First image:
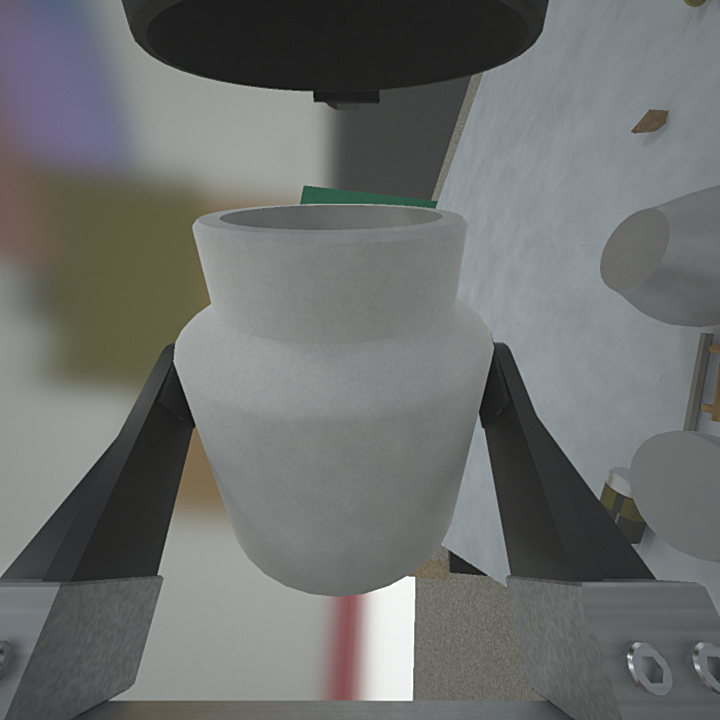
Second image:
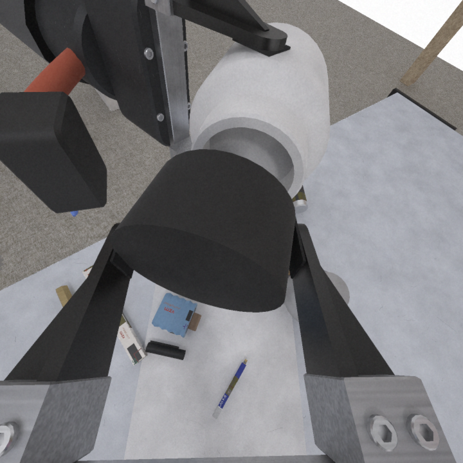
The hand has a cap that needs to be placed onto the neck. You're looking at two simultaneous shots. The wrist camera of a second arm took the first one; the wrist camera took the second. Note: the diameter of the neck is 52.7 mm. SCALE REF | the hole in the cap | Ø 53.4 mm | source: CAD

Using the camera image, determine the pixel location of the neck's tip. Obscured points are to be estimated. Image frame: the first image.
(333, 213)
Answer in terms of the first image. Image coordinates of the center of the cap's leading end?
(341, 59)
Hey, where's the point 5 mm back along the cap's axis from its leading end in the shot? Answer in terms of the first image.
(339, 13)
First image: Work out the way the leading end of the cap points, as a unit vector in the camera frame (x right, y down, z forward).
[0.02, 0.84, 0.54]
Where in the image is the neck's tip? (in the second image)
(244, 174)
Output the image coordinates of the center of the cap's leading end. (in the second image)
(223, 212)
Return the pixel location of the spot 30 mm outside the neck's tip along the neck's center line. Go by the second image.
(228, 226)
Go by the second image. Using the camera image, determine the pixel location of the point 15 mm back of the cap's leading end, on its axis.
(211, 242)
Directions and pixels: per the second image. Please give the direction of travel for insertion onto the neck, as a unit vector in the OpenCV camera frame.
[0.24, -0.81, 0.54]
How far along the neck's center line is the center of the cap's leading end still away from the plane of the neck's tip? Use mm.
22.3 mm
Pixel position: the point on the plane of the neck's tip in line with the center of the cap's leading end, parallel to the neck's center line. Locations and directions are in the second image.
(236, 176)
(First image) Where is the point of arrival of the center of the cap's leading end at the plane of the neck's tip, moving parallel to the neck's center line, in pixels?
(345, 215)
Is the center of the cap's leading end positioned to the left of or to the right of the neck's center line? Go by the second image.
left
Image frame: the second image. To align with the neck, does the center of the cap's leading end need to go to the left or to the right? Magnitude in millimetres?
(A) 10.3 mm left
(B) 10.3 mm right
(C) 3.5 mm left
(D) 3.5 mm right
D
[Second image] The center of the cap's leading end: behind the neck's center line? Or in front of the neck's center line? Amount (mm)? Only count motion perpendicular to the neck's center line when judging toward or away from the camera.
2.9 mm behind
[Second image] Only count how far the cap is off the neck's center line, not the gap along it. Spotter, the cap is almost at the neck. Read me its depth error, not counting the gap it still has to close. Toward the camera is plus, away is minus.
-2.9 mm
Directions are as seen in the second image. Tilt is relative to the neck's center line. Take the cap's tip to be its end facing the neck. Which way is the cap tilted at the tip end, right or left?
Right
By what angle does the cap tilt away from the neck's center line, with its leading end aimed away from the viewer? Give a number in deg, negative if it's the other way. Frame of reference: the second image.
1
